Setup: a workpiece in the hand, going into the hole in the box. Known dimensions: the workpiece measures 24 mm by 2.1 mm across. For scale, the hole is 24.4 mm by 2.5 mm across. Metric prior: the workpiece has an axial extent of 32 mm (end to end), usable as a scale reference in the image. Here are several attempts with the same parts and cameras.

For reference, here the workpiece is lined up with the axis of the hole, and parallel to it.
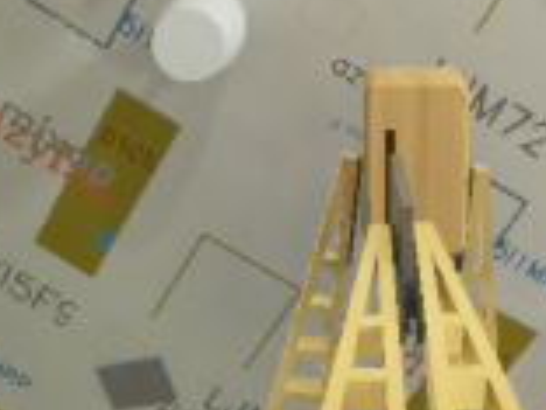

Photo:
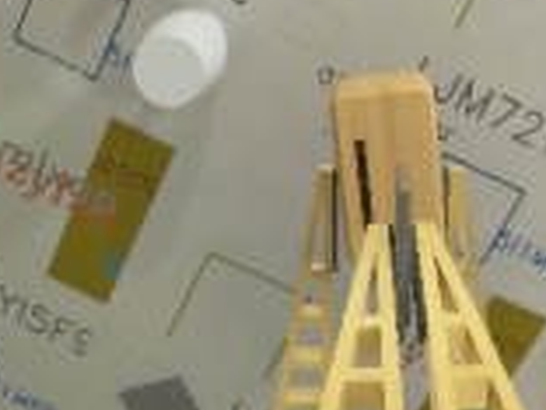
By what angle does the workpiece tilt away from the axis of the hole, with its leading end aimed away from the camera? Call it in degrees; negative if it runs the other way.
8
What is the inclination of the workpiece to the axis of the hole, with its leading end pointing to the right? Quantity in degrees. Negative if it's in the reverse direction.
2
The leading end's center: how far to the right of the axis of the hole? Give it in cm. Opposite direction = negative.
0.69
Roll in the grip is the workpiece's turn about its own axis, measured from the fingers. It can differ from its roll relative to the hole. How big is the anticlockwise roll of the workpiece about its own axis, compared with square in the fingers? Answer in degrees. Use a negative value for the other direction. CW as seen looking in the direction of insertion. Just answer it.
0
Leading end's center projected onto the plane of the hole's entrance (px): (394, 187)
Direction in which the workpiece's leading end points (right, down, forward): [0.05, -0.02, 1.00]

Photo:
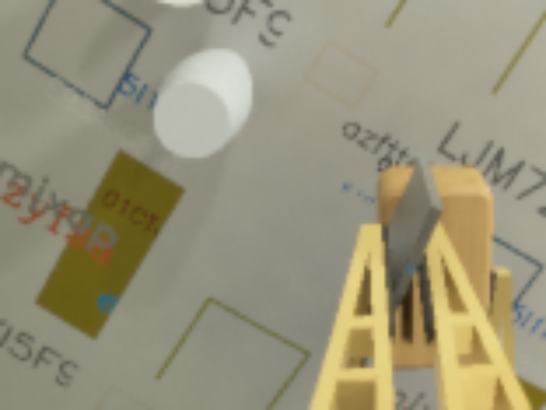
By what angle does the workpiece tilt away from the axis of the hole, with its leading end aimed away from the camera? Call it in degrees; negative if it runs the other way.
1
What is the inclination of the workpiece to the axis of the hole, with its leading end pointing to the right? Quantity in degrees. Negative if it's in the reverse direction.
0
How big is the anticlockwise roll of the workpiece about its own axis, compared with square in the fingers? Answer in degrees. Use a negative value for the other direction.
-23
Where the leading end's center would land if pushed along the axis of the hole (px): (400, 210)
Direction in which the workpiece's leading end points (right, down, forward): [0.02, -0.14, 0.99]

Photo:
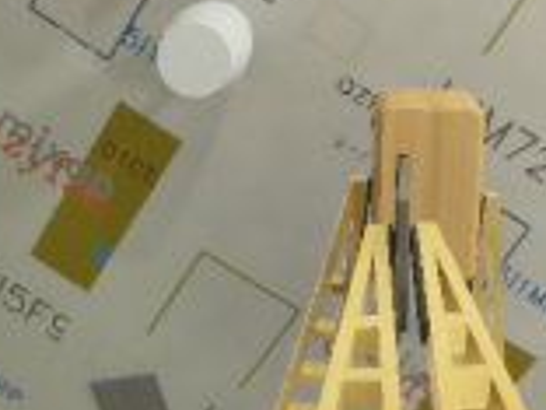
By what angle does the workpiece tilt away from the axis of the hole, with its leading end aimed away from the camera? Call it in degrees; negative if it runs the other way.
3
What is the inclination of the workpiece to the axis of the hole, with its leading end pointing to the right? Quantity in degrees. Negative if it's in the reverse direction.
5
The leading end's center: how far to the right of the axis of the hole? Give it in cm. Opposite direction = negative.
0.08
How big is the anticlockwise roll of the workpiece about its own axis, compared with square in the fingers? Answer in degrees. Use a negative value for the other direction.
0
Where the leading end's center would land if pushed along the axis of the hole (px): (401, 194)
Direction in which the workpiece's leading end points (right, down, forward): [0.09, -0.10, 0.99]

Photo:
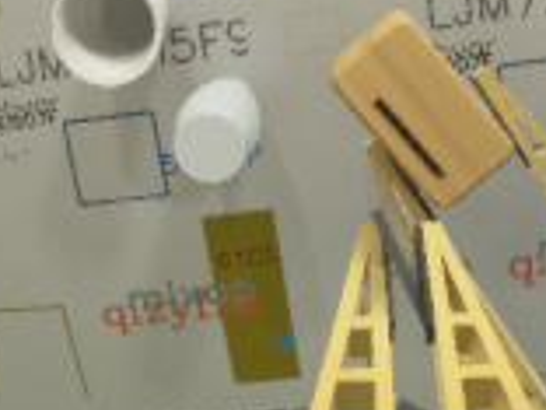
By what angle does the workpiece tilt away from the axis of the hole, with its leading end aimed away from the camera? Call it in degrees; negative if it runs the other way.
1
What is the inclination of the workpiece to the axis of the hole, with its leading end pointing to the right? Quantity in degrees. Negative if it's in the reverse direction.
0
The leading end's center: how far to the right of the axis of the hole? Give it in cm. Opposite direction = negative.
-0.77
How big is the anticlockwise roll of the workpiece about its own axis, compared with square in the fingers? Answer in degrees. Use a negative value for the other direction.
24
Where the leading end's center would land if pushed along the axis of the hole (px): (385, 179)
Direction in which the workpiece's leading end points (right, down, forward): [-0.01, -0.13, 0.99]

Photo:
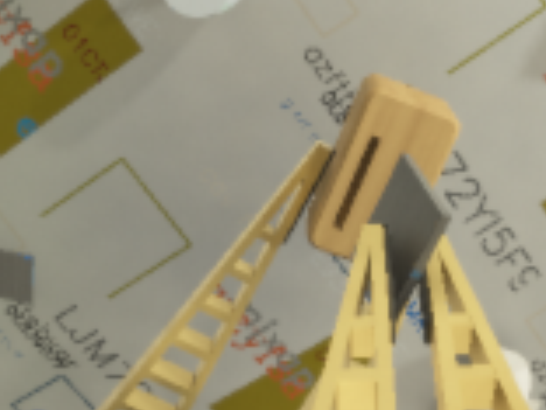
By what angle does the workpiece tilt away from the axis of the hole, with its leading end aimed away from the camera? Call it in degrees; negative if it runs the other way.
-4
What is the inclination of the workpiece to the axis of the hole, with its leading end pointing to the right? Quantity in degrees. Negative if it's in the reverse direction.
-6
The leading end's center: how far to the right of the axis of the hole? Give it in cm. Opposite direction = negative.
0.44
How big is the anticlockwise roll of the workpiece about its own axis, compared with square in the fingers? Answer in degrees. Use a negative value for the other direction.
-25
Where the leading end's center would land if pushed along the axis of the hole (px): (372, 168)
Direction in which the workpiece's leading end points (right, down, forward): [-0.14, -0.21, 0.97]

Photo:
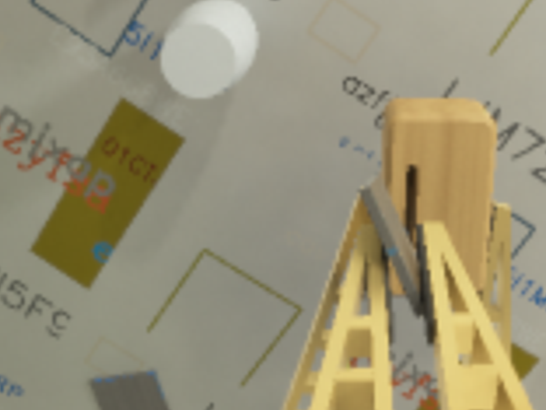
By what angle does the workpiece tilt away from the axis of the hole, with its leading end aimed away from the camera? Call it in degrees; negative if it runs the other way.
14
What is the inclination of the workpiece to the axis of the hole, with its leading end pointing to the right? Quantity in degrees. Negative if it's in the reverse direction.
3
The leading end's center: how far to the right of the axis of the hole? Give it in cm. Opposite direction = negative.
-0.27
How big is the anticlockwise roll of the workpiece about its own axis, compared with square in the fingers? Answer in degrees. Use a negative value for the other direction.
24
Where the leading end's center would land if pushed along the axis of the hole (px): (395, 212)
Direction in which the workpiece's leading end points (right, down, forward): [0.10, 0.07, 0.99]

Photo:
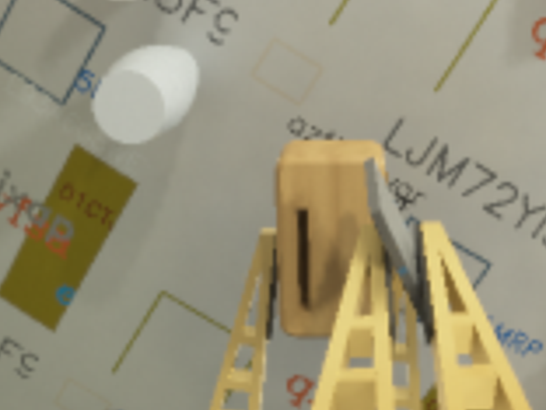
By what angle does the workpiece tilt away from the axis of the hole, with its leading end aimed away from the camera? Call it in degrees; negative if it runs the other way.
-2
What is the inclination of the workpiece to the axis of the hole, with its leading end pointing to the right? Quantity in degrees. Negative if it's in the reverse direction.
-1
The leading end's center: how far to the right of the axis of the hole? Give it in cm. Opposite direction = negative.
1.83
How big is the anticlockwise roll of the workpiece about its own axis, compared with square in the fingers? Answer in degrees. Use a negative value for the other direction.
24
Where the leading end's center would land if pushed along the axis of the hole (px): (391, 198)
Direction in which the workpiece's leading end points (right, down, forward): [0.00, -0.16, 0.99]
